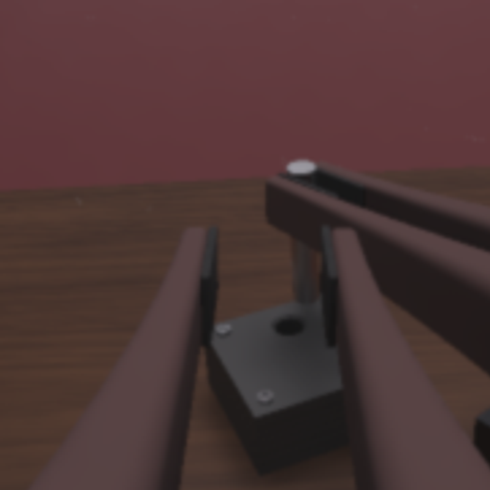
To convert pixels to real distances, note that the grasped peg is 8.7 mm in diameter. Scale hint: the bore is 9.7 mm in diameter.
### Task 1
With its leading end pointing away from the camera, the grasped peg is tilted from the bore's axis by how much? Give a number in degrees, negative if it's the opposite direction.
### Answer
0
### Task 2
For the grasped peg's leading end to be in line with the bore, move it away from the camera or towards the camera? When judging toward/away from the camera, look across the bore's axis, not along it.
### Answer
towards
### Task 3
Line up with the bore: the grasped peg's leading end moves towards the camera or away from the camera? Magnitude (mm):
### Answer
towards, 6.5 mm
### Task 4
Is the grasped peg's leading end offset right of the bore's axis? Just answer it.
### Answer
yes
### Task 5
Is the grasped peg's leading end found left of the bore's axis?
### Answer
no
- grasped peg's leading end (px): (306, 297)
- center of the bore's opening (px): (289, 324)
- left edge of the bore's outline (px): (274, 325)
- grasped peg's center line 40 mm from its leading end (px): (302, 189)
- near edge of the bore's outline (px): (289, 333)
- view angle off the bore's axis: 54°
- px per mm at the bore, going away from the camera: 1.8
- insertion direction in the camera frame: [0.04, 0.90, 0.44]
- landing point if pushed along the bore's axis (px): (307, 312)
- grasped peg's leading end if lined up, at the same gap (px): (288, 309)
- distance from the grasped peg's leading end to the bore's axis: 8.9 mm
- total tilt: 0°
